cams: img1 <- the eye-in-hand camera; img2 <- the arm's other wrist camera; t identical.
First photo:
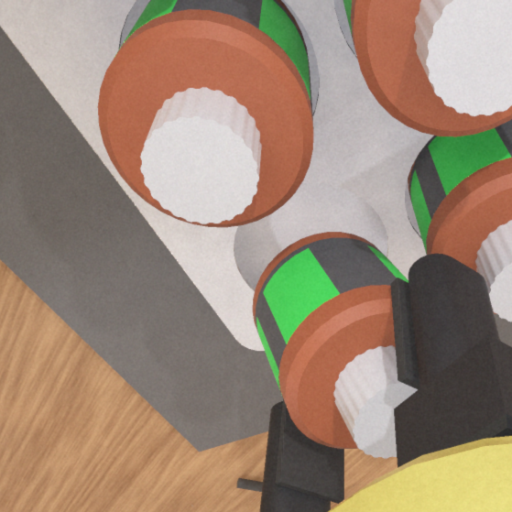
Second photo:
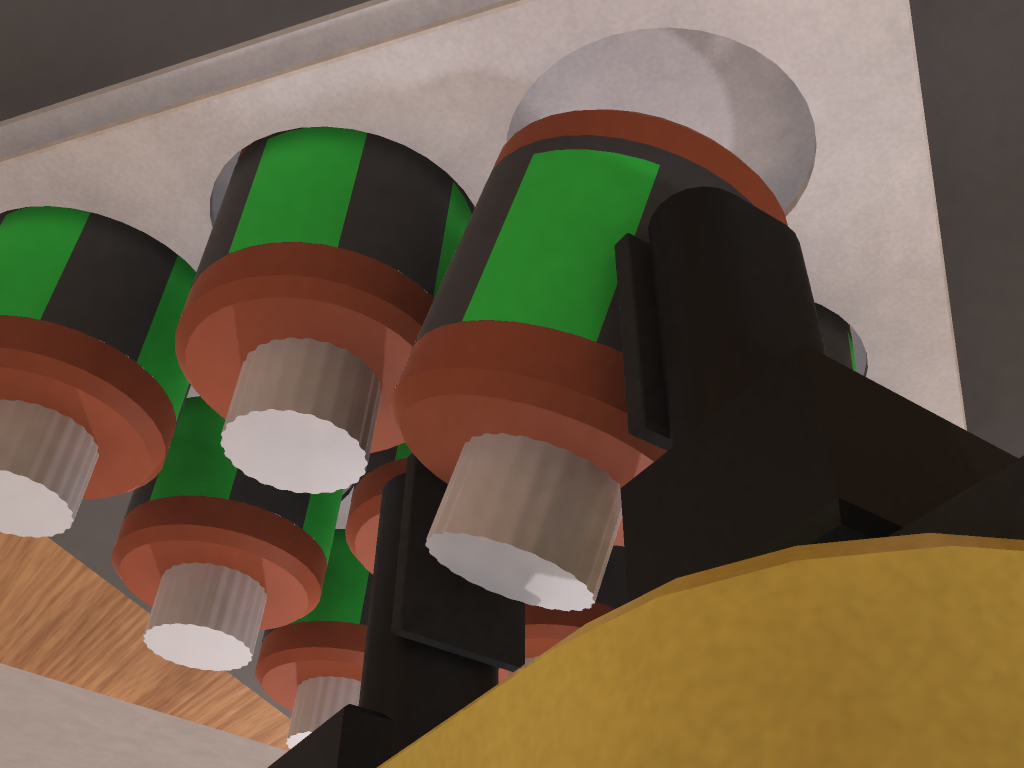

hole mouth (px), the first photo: (311, 253)
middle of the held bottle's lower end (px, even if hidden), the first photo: (323, 298)
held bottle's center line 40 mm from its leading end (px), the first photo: (377, 385)
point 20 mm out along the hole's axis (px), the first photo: (313, 299)
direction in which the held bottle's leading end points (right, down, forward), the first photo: [-0.31, -0.53, 0.79]
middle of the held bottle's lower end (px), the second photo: (641, 207)
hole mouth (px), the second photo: (657, 161)
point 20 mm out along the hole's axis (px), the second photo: (658, 262)
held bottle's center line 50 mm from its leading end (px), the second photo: (514, 557)
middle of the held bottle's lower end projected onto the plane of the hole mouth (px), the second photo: (642, 135)
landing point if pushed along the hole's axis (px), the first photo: (321, 266)
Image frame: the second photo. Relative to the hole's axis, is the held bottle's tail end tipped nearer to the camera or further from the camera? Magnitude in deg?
further, 10 deg
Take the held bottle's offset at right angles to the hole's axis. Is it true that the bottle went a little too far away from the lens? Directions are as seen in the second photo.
No
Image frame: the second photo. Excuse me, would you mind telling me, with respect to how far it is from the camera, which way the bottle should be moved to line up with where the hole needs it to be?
Farther from the camera
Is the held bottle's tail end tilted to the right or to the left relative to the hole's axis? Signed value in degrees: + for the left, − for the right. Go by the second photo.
16
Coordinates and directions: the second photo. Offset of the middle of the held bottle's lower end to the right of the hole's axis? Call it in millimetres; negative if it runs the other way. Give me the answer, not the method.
-2.2
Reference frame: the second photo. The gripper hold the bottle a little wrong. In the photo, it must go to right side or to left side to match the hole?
Right side
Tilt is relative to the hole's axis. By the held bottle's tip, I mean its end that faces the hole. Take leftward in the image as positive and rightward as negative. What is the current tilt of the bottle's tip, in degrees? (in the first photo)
15°
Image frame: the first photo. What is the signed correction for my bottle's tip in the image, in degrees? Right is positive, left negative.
15°
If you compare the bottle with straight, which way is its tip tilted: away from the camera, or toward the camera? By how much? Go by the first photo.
Away from the camera, 11 degrees
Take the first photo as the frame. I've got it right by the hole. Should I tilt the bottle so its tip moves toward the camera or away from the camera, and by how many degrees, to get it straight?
Tip toward the camera, 11°
